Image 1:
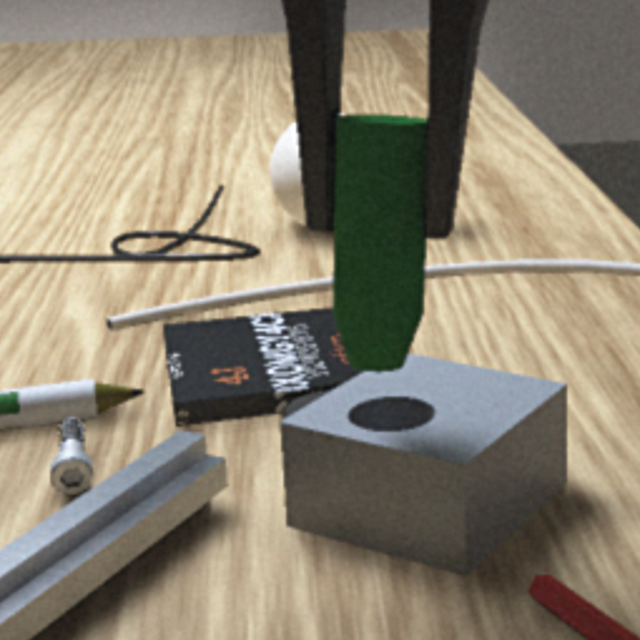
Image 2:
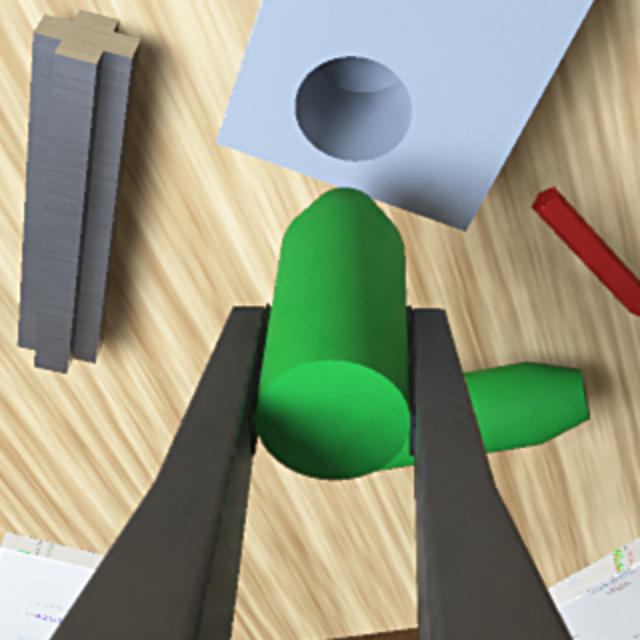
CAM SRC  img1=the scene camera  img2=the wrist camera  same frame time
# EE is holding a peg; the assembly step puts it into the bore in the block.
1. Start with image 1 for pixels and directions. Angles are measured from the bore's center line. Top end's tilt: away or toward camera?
away
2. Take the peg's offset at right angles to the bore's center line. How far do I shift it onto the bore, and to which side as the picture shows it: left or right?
3 mm to the right
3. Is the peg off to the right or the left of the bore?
It's off to the left.
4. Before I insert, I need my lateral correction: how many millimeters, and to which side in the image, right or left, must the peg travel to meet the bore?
3 mm, right
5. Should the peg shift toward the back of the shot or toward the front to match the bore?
Toward the back
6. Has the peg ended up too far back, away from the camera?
No
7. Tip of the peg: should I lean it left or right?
Right.
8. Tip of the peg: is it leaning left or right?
Left.
